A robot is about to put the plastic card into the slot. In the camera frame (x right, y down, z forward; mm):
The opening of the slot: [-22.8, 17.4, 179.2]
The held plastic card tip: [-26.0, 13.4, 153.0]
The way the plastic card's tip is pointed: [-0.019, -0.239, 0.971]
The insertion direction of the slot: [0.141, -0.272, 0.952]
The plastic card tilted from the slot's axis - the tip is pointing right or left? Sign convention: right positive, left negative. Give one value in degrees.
-9

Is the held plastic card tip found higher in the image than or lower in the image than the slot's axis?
higher

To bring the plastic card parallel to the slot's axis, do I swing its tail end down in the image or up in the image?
down
